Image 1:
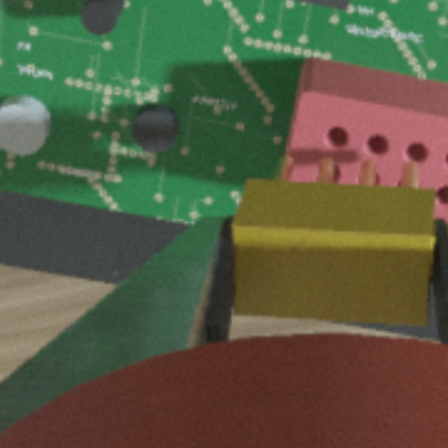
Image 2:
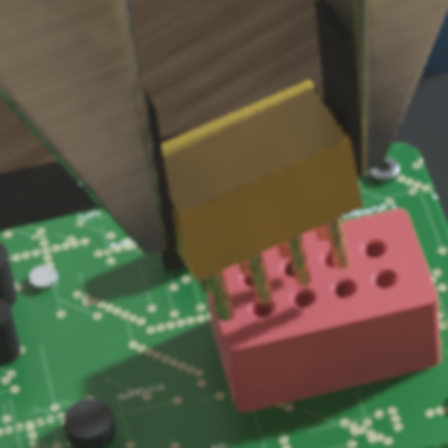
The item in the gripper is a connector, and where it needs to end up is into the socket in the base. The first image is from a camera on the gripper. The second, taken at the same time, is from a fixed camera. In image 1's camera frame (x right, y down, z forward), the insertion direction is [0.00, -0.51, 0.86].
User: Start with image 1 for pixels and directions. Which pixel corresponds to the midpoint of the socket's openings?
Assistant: (391, 167)
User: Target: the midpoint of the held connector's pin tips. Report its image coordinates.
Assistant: (347, 185)
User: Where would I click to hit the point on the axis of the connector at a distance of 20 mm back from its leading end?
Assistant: (334, 263)
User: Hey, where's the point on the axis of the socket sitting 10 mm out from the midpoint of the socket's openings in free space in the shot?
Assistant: (394, 203)
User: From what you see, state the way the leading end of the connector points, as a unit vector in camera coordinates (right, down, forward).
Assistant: [0.07, -0.50, 0.86]
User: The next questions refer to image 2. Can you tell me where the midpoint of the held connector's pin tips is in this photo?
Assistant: (275, 274)
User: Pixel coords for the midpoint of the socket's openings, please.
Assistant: (318, 277)
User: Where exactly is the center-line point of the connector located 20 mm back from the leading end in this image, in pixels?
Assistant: (249, 164)
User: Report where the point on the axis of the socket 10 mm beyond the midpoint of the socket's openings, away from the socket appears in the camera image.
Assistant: (312, 222)
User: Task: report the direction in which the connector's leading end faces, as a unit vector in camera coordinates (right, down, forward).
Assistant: [0.11, 0.66, 0.75]
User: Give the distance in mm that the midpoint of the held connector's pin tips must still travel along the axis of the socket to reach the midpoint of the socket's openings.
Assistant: 4.1 mm
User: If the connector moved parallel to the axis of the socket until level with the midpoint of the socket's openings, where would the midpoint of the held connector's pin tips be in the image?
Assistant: (278, 297)
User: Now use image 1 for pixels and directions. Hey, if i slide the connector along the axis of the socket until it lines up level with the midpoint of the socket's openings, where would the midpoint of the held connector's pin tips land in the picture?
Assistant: (347, 170)
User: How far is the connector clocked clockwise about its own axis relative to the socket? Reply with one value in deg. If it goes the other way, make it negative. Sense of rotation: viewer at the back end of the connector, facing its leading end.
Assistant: -11
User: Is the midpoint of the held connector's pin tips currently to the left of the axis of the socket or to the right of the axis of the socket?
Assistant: left
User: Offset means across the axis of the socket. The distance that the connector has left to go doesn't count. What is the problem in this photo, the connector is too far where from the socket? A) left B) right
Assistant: A
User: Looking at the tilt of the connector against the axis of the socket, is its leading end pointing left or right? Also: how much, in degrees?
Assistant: right, 4°
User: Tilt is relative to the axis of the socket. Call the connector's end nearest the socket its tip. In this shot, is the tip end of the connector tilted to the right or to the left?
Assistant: It's tilted to the right.
